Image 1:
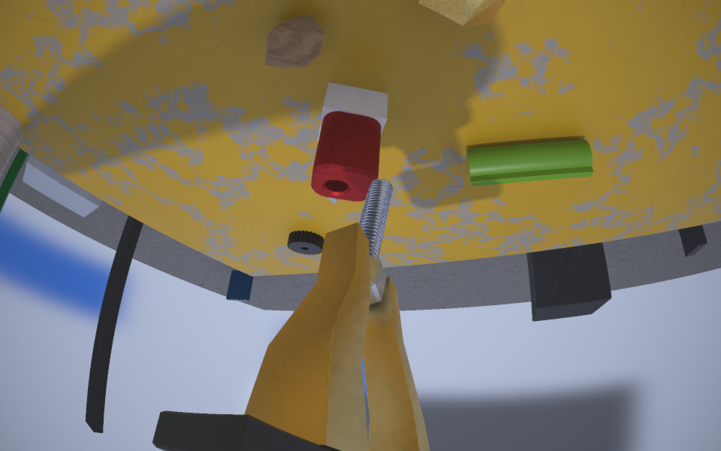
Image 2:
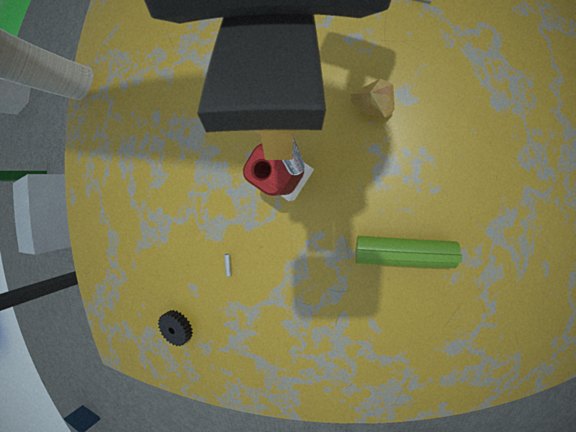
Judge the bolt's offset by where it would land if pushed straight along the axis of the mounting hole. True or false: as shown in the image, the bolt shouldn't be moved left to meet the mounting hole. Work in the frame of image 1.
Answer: False
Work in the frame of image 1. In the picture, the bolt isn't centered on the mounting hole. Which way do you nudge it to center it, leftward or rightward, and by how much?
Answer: Leftward, 23.3 mm
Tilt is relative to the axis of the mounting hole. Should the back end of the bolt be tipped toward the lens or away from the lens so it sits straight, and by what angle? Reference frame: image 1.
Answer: Away from the lens, 19°
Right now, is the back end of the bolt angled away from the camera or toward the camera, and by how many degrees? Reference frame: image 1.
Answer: Toward the camera, 19 degrees
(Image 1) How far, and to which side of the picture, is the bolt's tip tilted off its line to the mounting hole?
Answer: 9° to the right
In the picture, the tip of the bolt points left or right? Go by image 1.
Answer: right
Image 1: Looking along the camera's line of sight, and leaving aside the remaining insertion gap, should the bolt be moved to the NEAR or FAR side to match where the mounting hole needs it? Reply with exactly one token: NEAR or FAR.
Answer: FAR
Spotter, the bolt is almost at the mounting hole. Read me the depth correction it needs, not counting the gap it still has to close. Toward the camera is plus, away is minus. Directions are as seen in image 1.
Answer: -11.8 mm
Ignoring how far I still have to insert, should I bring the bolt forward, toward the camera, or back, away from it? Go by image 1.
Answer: I should bring it back.
